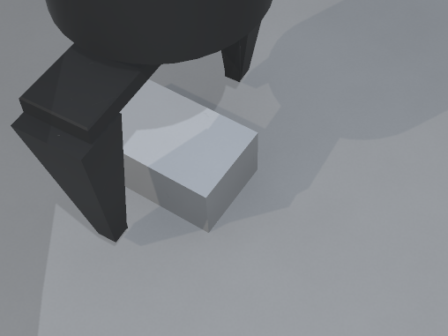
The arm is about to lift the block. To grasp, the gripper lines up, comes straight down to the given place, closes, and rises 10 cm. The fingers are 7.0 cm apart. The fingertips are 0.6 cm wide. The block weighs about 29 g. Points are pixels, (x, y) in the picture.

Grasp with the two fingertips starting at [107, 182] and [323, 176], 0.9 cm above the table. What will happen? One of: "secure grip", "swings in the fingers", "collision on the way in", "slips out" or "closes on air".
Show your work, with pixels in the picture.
Way in: clear.
The fingers overlap it by 1.1 cm from their tips.
They meet a corner or a slope.
That's too steep for friction to hold.
Answer: slips out
